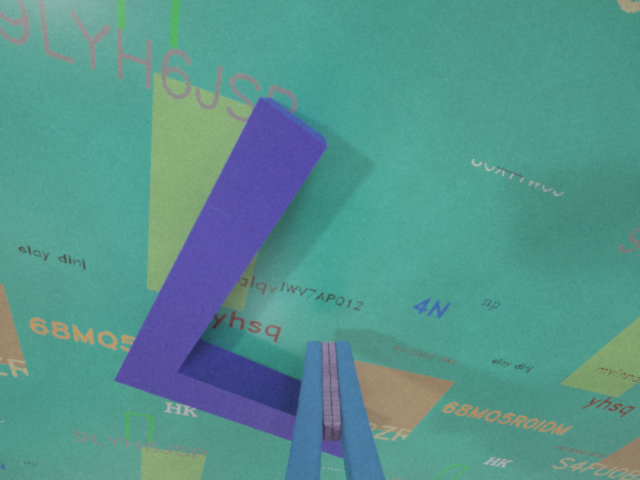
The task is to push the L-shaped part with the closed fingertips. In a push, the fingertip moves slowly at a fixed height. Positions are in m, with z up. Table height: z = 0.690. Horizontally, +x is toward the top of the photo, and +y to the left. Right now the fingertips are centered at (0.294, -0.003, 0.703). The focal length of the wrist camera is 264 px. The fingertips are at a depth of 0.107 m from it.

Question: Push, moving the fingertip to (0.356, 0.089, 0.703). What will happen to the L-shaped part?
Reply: It slides, and turns counterclockwise by about 25° (seen from above).

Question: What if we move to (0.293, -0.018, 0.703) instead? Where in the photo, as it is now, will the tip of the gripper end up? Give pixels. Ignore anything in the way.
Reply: (365, 350)
